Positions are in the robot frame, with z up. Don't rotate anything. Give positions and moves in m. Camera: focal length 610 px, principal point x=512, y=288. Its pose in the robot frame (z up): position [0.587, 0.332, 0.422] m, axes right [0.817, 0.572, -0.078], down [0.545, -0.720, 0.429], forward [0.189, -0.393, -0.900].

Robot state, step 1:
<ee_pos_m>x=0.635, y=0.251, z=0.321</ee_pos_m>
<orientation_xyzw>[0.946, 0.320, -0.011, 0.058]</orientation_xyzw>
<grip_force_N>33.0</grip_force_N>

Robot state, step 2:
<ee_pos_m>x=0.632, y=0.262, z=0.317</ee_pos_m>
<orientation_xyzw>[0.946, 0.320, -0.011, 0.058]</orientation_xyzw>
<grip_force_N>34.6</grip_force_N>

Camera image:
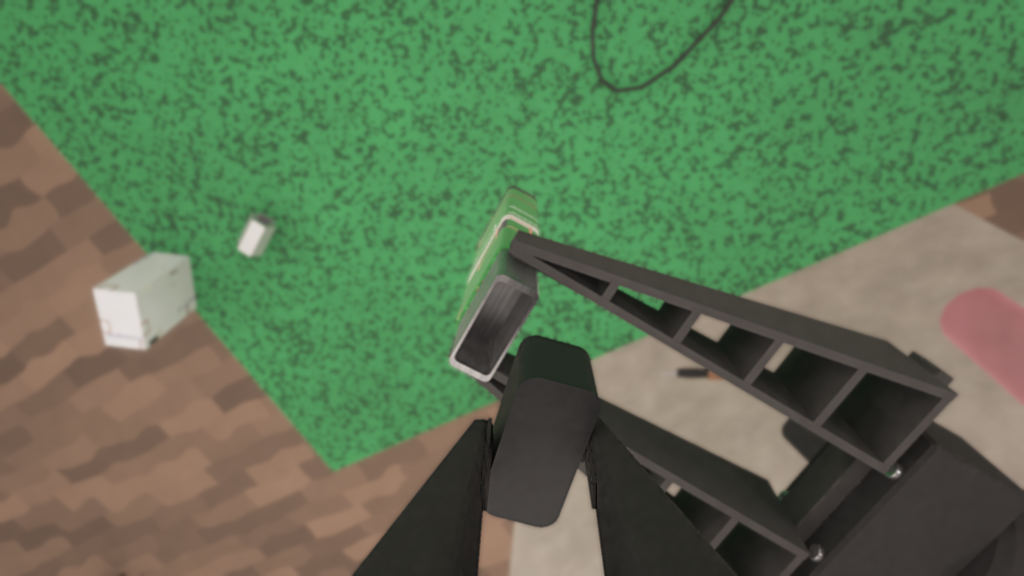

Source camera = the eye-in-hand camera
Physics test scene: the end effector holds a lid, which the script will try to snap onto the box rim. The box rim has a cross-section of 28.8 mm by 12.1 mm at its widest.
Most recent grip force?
34.6 N
